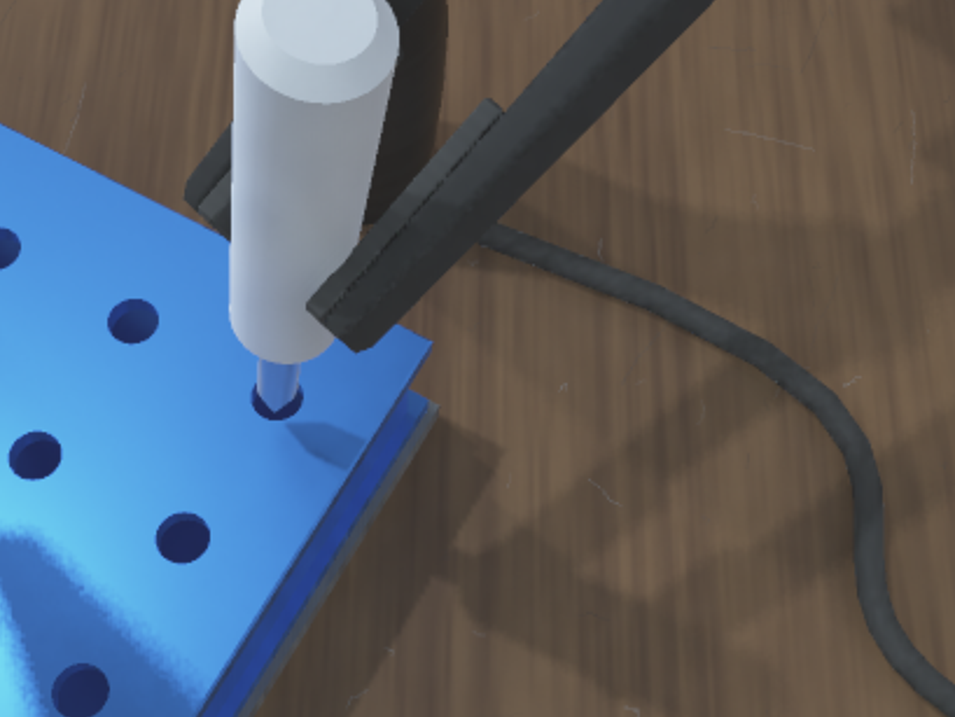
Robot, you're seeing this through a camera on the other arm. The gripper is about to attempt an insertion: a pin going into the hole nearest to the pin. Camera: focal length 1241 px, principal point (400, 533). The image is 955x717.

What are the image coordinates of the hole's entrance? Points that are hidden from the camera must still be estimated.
(277, 396)
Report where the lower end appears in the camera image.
(274, 409)
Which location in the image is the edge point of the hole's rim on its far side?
(272, 373)
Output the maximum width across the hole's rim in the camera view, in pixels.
53 px
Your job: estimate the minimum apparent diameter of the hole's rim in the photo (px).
47 px
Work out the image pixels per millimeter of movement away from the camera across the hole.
6.4
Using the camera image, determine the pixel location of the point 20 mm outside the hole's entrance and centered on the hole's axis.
(263, 326)
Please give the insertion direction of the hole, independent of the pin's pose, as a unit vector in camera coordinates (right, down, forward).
[-0.01, 0.34, 0.94]
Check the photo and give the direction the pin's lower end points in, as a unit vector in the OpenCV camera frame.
[-0.14, 0.28, 0.95]
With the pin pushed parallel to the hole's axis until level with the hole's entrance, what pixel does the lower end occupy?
(276, 419)
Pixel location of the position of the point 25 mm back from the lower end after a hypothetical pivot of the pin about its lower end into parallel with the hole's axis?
(255, 318)
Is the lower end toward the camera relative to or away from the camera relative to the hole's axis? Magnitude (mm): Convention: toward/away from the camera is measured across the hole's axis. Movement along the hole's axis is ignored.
Toward, 4 mm
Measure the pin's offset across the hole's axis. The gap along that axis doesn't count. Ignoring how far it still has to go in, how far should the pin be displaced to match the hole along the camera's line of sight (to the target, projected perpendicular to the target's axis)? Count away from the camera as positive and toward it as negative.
+4 mm
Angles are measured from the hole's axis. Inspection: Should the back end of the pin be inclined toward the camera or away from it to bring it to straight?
The back end should be inclined 5° away from the camera.
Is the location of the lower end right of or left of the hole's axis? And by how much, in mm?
Left, 1 mm
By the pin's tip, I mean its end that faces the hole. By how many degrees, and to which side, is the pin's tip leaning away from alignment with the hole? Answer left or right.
7 degrees, left
